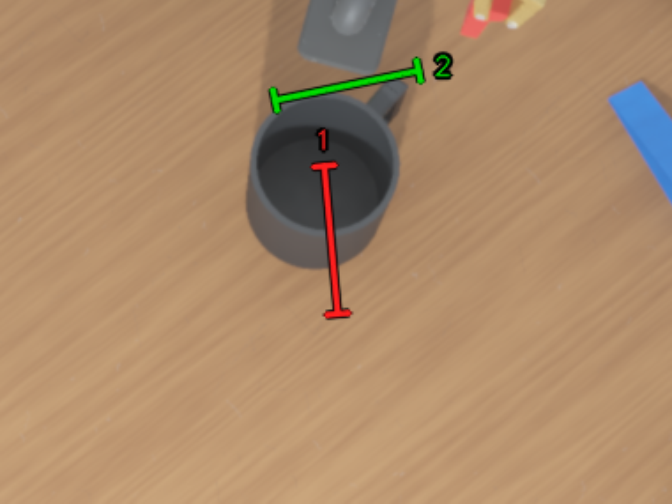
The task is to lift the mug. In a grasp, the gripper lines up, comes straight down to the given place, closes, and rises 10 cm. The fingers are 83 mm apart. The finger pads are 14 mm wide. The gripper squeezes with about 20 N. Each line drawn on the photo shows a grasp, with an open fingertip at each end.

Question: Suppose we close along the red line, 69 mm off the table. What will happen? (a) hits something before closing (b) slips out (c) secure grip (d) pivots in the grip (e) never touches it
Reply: c
